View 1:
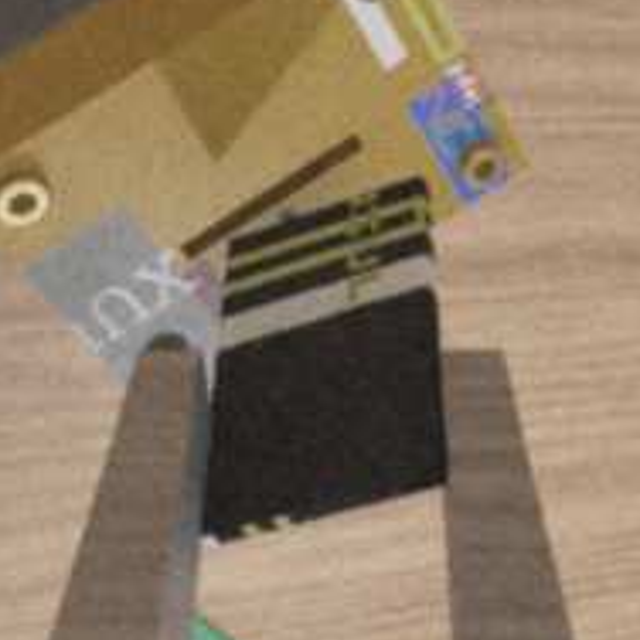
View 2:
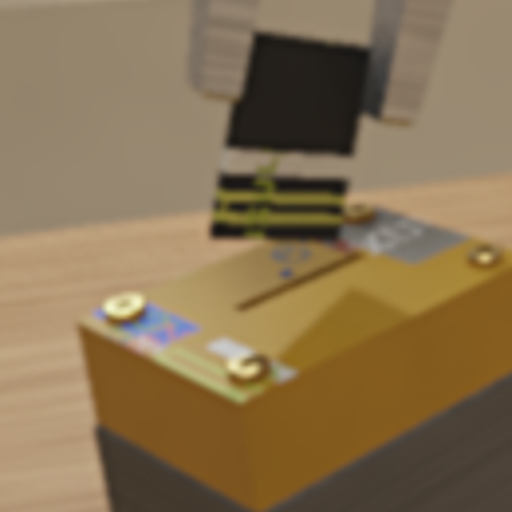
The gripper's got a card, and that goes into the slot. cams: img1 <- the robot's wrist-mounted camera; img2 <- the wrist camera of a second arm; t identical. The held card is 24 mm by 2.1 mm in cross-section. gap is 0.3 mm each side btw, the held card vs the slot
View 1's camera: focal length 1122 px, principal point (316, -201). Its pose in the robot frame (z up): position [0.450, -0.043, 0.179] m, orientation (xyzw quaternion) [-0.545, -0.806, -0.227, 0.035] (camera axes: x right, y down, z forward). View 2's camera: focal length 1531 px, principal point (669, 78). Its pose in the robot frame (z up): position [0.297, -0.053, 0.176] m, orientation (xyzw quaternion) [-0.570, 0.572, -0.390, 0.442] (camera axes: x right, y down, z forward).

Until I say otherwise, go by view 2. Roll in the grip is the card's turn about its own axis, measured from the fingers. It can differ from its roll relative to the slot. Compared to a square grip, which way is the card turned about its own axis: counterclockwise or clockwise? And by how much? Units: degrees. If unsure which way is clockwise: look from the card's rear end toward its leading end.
counterclockwise, 25.3°
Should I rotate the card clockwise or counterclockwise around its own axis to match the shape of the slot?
clockwise
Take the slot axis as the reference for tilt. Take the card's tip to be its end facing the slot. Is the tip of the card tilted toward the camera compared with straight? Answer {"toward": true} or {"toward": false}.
{"toward": true}
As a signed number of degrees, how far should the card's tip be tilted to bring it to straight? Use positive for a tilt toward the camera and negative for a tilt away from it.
-11.9°
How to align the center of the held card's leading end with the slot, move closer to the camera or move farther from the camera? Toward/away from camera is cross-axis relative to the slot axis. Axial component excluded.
farther
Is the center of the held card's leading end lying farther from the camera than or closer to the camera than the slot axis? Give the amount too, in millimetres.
closer, 5.1 mm
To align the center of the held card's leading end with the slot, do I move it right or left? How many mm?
right, 3.1 mm
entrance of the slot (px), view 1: (272, 196)
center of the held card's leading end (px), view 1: (326, 212)
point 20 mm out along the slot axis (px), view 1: (324, 321)
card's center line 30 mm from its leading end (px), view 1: (320, 488)
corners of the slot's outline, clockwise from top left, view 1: (178, 247), (354, 132), (364, 147), (189, 261)
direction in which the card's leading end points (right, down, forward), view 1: [0.03, -0.49, 0.87]
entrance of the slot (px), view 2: (302, 280)
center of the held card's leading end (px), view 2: (275, 240)
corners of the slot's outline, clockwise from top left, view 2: (232, 307), (357, 252), (367, 255), (242, 311)
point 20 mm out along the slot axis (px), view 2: (285, 165)
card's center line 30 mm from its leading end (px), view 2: (309, 50)
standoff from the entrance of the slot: 9.8 mm
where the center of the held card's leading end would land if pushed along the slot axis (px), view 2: (284, 297)
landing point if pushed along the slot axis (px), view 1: (301, 157)
